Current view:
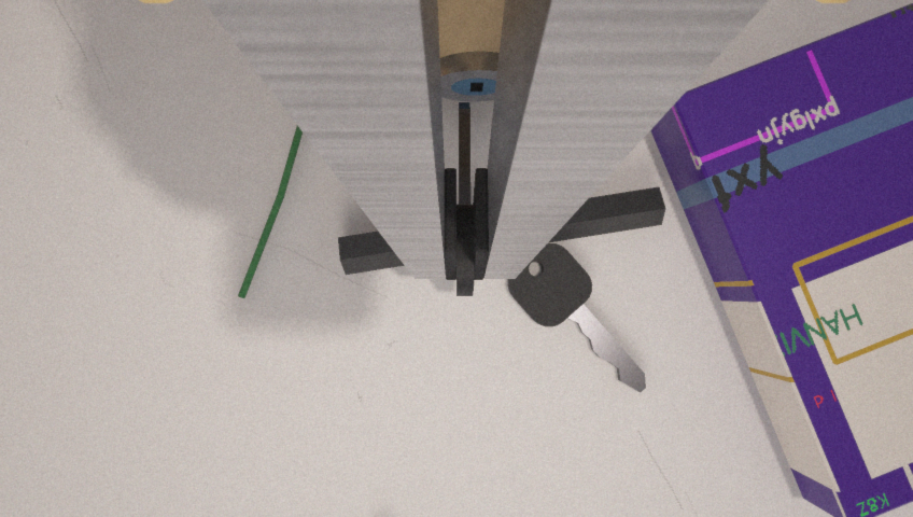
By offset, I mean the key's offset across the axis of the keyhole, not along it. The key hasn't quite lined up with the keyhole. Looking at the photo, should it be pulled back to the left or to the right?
It should be pulled back to the right.
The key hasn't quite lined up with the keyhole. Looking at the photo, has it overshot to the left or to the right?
It has overshot to the left.
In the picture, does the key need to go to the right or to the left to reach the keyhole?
It needs to go to the right.
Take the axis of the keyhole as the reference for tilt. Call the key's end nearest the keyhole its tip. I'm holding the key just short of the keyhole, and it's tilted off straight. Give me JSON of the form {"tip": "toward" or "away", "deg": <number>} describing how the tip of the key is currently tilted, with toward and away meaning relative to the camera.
{"tip": "away", "deg": 12}
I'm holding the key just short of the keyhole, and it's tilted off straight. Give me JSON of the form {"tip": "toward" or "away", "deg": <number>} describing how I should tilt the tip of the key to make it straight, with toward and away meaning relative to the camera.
{"tip": "toward", "deg": 12}
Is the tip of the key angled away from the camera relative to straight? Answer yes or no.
yes
